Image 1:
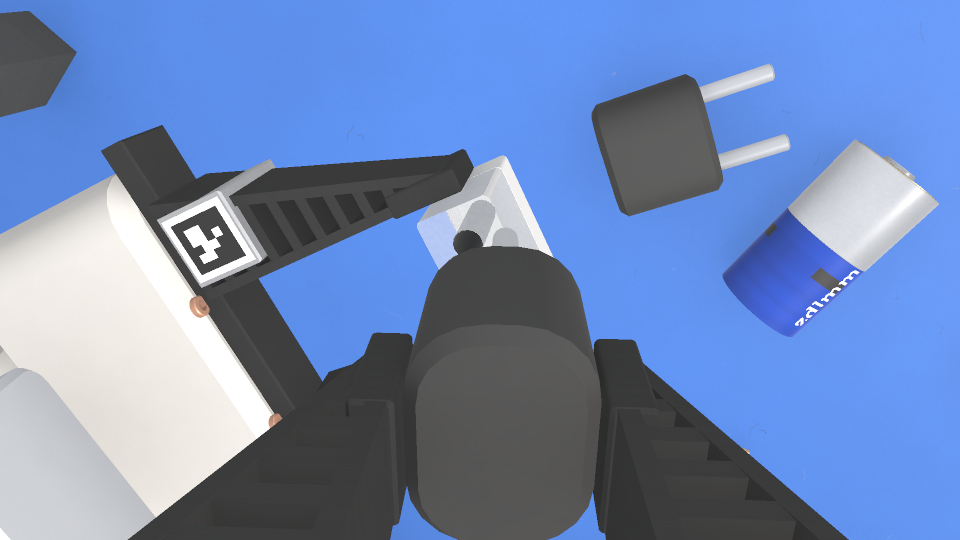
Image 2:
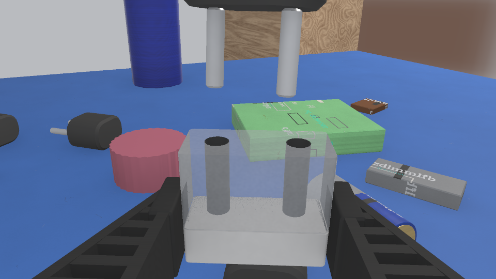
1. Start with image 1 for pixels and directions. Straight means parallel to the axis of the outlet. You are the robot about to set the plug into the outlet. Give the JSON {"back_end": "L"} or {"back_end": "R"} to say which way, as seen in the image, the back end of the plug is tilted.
{"back_end": "R"}
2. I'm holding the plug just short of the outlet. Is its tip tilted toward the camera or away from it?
Away from the camera.
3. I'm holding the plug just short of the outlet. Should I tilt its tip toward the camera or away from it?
Toward the camera.
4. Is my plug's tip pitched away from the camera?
Yes.
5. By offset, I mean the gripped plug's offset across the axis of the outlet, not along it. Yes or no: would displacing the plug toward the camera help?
No
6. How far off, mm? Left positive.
-2.8 mm
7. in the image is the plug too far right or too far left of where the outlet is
too far right
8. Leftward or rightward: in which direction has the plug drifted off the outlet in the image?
Rightward
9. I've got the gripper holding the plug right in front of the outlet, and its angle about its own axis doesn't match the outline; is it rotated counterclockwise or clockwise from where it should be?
It's rotated 26° clockwise from where it should be.
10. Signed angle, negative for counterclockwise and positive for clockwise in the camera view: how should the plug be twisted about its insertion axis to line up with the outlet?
-26°
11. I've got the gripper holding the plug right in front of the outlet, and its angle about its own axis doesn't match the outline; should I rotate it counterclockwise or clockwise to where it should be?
Rotate it 26° counterclockwise.
